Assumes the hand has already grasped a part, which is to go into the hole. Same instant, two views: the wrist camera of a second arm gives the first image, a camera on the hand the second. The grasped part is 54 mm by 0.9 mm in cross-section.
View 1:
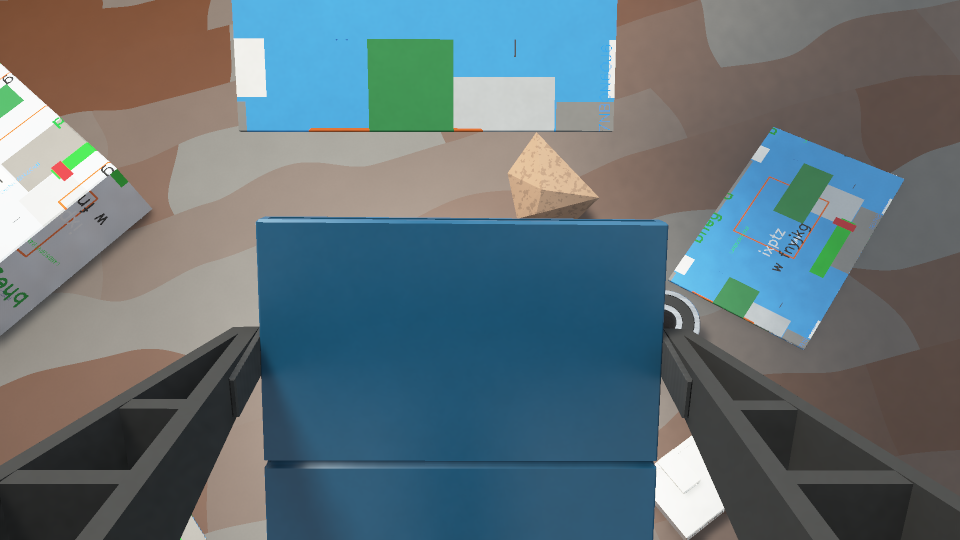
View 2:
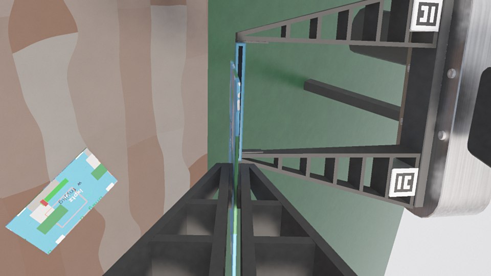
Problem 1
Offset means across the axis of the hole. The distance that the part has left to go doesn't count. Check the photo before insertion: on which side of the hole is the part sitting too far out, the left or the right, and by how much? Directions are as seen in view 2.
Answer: The left, 4.0 mm

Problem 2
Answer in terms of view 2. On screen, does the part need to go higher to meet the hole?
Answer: Yes

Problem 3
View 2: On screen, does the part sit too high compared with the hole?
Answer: No
